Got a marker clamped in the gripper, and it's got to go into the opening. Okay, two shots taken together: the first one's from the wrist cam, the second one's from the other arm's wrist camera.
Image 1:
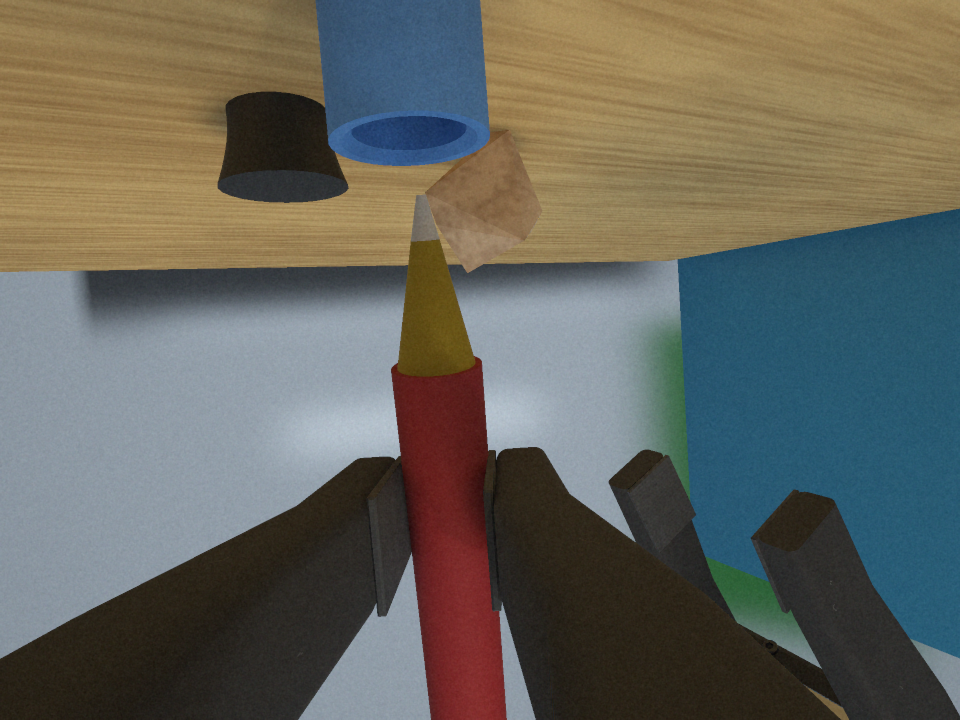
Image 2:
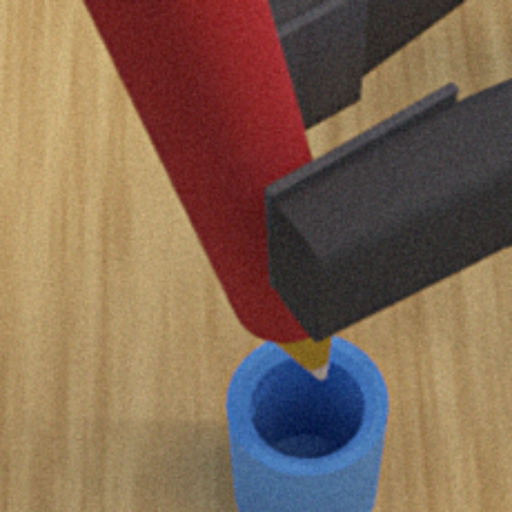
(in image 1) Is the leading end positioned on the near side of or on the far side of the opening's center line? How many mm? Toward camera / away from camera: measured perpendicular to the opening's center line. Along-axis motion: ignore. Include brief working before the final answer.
Image 1: leading end at (421,195), opening at (410,142)
Image 2: leading end at (321,374), opening at (307,402)
Let g be the gap along the axis, d the offset away from image 1's camera, and s the offset to the right in image 1
s ≈ 1.0 mm
In image 1 it looks 7.5 mm out along the axis: 0.95 g + 0.31 d = 7.5
In image 2 it looks 2.0 mm across the axis (right is positive): -0.89 d + 0.45 s = 2.0
Solving: g = 8.5 mm, d = -1.7 mm
So: Near side, 1.7 mm
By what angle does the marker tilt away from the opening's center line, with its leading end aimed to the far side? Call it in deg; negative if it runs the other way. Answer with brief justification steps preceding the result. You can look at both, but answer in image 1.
If it were straight, the marker would be seen about 77° from end-on
It's seen about 88° from end-on
Its tail end leans 88 - 77 = 11° to the far side, so its leading end points to the near side
So: -11
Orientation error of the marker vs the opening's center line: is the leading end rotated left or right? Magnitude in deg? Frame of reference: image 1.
Left, 1°
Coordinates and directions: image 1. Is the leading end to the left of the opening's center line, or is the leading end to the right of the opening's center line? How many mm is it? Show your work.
Leading end at (421,195), opening at (410,142)
Gap along the axis ≈ 8.5 mm
Pushed straight in, it lands at (416,138)
Its miss has a component of 6.3 px right
Scale that way ≈ 6.57 px/mm
Offset = 6.3 / 6.57 = 1.0 mm
So: Right, 1.0 mm
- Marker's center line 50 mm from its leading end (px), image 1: (448,490)
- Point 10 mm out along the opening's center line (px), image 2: (308,369)
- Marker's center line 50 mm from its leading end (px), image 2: (251,192)
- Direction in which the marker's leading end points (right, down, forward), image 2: [0.22, 0.29, 0.93]
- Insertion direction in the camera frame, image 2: [0.05, 0.39, 0.92]
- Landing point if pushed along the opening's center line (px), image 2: (320,402)
